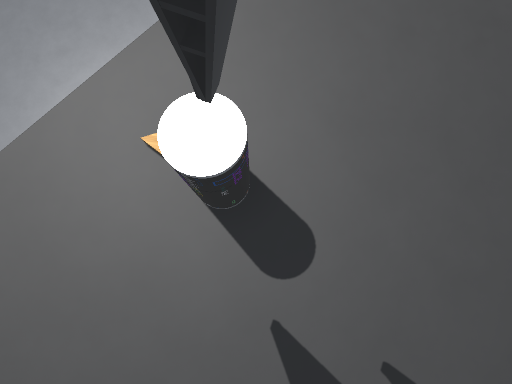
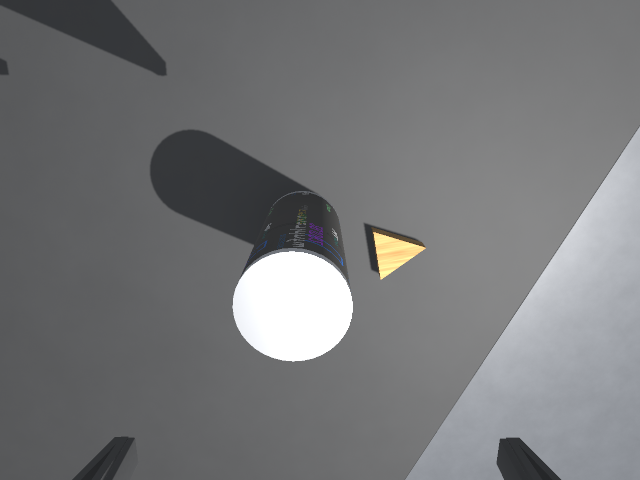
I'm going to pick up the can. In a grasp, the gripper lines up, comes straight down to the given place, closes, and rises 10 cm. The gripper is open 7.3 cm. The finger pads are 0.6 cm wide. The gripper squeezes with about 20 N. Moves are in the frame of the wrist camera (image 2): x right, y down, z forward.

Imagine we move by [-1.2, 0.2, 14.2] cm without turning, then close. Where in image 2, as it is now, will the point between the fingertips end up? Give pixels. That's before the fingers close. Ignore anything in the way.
[294, 328]

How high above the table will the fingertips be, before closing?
10.9 cm

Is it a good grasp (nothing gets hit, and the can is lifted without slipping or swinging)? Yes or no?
No
